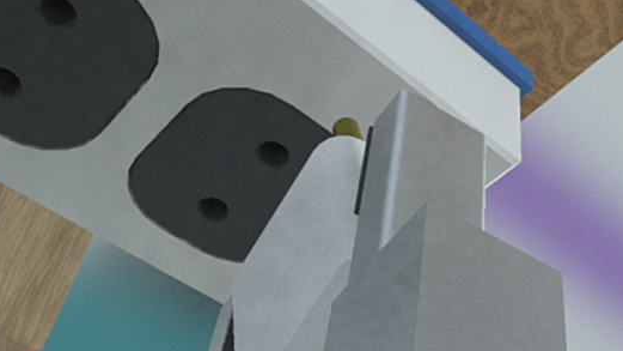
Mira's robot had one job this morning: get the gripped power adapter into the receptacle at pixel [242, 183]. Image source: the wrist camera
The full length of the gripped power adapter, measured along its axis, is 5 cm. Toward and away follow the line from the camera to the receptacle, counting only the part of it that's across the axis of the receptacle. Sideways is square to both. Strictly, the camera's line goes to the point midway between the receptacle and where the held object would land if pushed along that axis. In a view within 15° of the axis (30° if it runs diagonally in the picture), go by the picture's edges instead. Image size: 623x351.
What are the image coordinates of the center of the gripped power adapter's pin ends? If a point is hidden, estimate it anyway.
[316, 173]

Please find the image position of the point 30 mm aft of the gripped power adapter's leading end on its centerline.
[337, 280]

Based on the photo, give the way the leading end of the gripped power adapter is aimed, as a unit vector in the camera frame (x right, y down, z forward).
[-0.26, -0.54, 0.80]

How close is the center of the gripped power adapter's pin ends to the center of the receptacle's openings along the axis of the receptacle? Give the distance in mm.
10.9 mm

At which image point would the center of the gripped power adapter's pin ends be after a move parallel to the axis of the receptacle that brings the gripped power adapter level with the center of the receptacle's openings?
[325, 132]

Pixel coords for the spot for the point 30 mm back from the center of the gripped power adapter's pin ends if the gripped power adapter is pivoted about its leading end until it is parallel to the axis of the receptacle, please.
[285, 312]

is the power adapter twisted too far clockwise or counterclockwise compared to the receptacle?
counterclockwise

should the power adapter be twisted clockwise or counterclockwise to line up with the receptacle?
clockwise

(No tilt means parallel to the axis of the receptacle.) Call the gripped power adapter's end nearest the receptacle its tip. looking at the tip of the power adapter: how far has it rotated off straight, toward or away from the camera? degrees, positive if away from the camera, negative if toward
+15°

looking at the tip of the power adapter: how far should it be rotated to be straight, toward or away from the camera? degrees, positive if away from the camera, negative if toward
-15°

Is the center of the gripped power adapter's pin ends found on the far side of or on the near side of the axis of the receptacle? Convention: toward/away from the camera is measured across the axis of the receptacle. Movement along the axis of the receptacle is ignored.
near side

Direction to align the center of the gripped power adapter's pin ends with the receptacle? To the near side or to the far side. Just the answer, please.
far side

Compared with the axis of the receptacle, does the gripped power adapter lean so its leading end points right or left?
left
